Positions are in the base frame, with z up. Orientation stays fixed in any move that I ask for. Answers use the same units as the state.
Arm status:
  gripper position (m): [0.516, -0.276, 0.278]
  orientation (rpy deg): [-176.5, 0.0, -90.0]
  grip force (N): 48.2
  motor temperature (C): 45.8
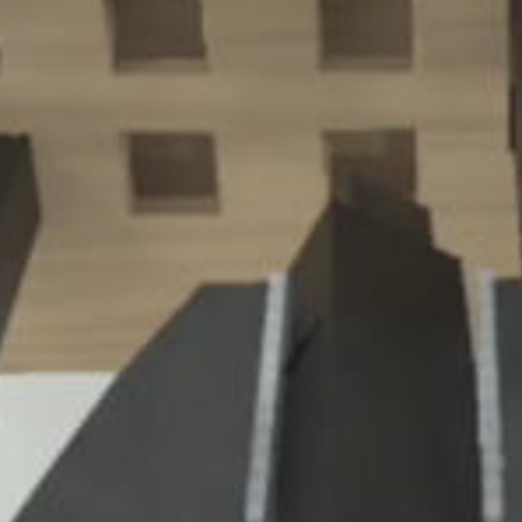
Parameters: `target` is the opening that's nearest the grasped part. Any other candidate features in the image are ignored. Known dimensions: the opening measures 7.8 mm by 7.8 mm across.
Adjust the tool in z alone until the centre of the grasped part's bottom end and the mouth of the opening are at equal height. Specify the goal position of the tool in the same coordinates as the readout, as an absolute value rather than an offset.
[0.516, -0.276, 0.266]
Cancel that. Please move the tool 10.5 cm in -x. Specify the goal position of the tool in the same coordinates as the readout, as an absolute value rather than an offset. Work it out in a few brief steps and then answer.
Now at [0.516, -0.276, 0.278]
Move by [-0.105, 0.000, 0.000]
x: 0.516 - 0.105 = 0.411
y: -0.276 + 0.000 = -0.276
z: 0.278 + 0.000 = 0.278
So: [0.411, -0.276, 0.278]
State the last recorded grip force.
48.2 N
